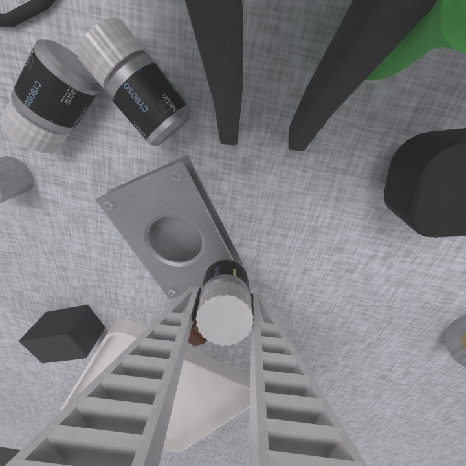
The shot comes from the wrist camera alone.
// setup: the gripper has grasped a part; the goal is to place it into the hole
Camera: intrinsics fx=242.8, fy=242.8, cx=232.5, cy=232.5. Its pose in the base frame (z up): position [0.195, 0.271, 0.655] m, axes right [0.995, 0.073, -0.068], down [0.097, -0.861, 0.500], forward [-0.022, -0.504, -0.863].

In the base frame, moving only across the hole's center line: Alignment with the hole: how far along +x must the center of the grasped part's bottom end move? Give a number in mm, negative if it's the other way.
-31

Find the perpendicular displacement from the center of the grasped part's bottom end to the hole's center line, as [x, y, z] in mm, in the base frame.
[-30.7, 13.4, 0.0]

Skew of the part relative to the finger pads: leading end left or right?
left

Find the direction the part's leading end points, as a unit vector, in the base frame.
[-0.06, -0.28, -0.96]

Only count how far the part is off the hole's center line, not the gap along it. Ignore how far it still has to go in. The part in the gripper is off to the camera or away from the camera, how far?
Away from the camera, 6 mm.

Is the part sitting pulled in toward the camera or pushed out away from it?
Pushed out away from the camera, 6 mm.

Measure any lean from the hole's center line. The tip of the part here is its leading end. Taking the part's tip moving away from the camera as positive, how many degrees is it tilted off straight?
17°

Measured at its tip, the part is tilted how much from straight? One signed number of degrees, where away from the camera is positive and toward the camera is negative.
+17°

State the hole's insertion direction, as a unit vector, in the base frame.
[0.00, 0.00, -1.00]

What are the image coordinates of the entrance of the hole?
[174, 242]

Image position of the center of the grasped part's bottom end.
[226, 277]

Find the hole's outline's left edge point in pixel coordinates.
[147, 233]

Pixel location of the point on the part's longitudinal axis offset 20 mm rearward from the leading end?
[225, 295]

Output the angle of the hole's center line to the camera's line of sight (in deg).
36

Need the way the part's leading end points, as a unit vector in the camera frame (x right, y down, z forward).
[-0.02, -0.24, 0.97]

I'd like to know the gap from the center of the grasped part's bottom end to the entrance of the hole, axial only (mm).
10

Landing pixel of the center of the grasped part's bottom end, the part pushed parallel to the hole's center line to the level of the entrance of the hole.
[227, 266]
